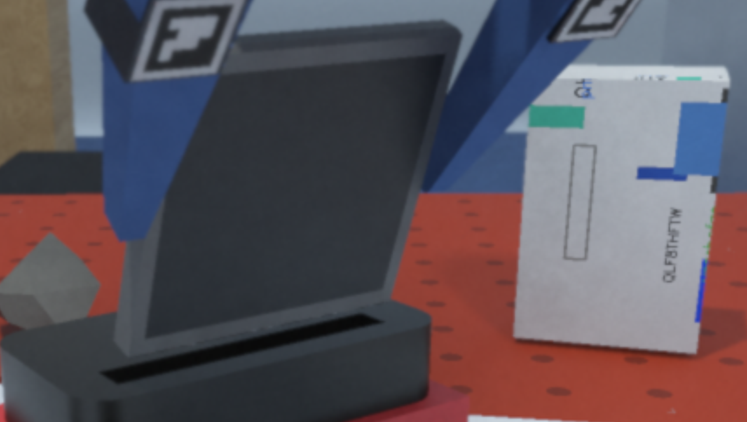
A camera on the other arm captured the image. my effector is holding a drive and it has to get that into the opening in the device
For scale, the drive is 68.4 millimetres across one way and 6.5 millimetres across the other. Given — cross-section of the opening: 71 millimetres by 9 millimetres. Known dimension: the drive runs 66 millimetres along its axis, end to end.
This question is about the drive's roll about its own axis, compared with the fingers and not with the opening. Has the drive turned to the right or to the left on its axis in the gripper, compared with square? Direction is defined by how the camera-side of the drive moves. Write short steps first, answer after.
Across its bottom, its midline runs from (125, 352) to (375, 299)
Square in the fingers, that would run from (123, 350) to (378, 301)
So it's rolled about 2° to the right
=> Right

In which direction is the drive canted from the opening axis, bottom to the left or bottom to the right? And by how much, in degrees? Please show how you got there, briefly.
Bottom at (258, 324)
50 mm back along its center line: (301, 111)
If it were straight, that would be at (257, 92)
The difference has a component of 43.4 px to the right
At about 5.03 px/mm, that's 43.4 / 5.03 = 8.6 mm
Its top leans asin(8.6 / 50) = 10° that way, so its bottom points to the left
=> 10 degrees left

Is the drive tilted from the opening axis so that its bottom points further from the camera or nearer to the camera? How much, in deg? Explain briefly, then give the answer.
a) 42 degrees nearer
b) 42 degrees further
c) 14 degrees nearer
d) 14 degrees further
If it were straight, the drive would be seen about 72° from end-on
It's seen about 58° from end-on
Its top leans 72 - 58 = 14° nearer to the camera, so its bottom points further from the camera
=> d

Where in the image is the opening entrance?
(248, 346)

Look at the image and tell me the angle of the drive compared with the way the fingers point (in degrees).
19

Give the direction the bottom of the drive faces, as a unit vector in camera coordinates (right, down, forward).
[-0.12, 0.82, 0.55]

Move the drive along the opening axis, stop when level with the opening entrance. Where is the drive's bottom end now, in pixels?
(258, 351)

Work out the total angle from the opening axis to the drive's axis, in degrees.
17
